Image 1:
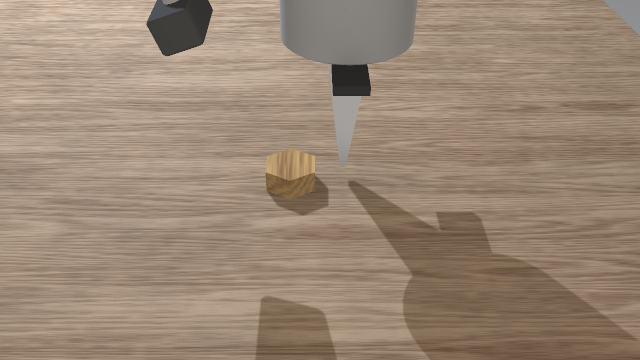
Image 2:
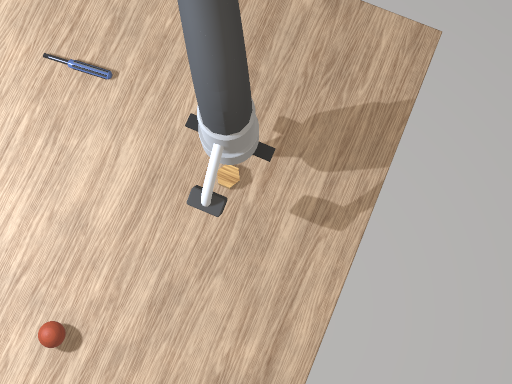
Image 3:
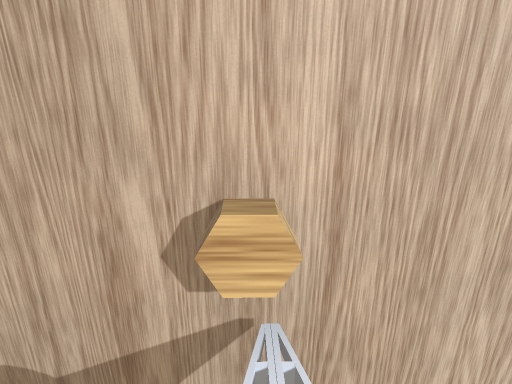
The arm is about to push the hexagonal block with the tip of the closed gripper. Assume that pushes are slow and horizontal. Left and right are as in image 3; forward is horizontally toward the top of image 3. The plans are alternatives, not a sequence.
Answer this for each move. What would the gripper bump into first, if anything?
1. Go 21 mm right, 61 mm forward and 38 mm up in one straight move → Nothing
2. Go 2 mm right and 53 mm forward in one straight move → The hexagonal block
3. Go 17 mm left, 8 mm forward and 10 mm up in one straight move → Nothing
